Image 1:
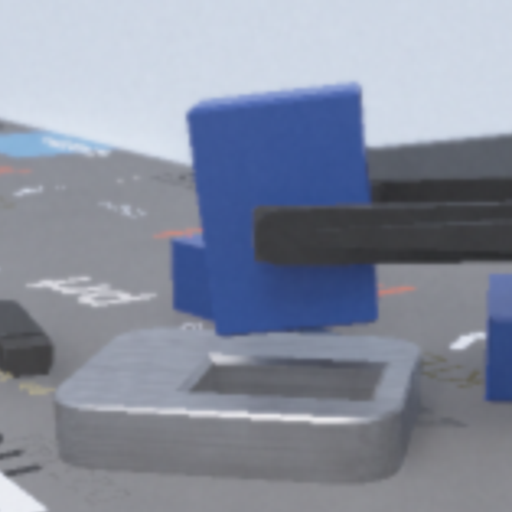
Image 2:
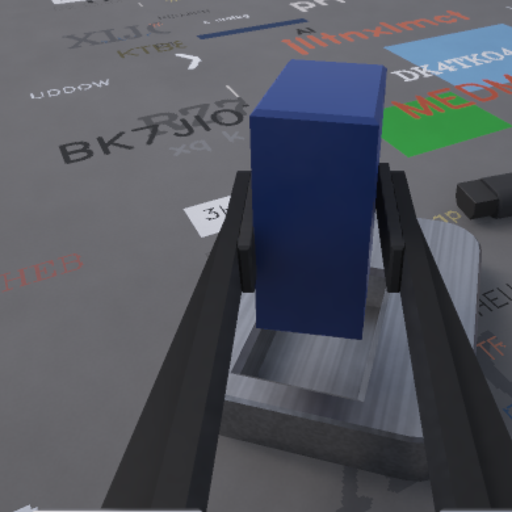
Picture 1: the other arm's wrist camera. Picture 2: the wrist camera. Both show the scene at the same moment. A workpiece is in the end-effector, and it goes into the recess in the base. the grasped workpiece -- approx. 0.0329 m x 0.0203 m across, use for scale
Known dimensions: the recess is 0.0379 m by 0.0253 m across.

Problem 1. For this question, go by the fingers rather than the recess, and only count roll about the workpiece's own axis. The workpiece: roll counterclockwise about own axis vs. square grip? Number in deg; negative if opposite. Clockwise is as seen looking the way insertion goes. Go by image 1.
-8
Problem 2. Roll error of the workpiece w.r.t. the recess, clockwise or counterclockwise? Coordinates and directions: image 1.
Counterclockwise
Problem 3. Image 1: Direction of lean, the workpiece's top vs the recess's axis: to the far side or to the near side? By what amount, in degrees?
1 degree to the far side
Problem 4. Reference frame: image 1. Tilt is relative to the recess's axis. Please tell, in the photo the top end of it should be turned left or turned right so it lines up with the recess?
right
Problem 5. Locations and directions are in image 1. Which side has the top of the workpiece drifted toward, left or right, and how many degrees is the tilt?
Left, 6°
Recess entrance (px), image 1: [286, 376]
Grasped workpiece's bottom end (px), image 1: [300, 319]
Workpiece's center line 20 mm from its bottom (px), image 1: [289, 221]
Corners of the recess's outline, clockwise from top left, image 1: [213, 356], [382, 363], [367, 398], [184, 389]
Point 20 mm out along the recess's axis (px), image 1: [285, 281]
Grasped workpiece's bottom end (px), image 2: [320, 286]
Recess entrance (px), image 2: [321, 317]
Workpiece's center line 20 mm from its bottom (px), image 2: [323, 204]
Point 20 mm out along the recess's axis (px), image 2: [321, 249]
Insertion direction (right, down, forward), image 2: [0.00, 0.82, 0.57]
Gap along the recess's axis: 12 mm
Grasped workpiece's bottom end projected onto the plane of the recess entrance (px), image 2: [320, 326]
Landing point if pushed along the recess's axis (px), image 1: [300, 376]
